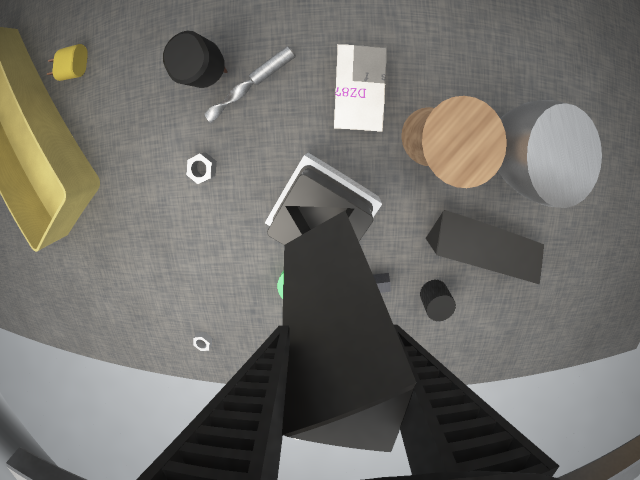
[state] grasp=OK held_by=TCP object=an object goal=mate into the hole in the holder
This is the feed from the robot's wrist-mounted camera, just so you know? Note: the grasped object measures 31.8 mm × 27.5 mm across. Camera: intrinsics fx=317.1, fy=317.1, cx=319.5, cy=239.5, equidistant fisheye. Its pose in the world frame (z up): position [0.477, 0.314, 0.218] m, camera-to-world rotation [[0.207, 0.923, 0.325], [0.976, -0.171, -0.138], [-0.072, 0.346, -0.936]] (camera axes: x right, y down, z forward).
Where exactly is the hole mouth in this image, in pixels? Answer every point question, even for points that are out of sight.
x=319, y=226
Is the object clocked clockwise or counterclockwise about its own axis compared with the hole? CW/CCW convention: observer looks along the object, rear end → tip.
counterclockwise
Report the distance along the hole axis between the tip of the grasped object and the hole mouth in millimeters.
31.7 mm
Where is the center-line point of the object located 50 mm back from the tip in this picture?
x=338, y=311
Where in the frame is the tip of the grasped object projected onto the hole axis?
x=314, y=247
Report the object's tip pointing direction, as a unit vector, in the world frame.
[-0.13, -0.13, -0.98]
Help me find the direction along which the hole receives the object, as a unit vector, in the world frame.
[0.00, 0.00, -1.00]
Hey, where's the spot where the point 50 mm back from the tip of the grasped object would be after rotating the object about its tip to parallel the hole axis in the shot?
x=314, y=298
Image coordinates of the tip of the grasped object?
x=324, y=242
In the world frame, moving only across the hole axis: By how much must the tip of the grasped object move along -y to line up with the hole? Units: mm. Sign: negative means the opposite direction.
+5.1
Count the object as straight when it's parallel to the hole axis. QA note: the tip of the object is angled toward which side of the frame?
Left
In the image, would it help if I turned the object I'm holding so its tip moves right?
Yes
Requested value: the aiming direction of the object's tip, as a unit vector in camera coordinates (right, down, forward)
[-0.08, -0.44, 0.89]
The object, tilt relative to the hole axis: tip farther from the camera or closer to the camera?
closer
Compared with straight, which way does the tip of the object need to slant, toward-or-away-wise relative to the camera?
Away from the camera
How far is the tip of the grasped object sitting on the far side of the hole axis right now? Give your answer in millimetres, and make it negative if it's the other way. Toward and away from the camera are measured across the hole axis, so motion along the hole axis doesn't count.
-3.2
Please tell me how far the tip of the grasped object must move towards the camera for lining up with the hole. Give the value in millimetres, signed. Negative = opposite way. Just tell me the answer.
-3.2
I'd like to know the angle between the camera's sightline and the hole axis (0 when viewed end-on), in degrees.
18.3°
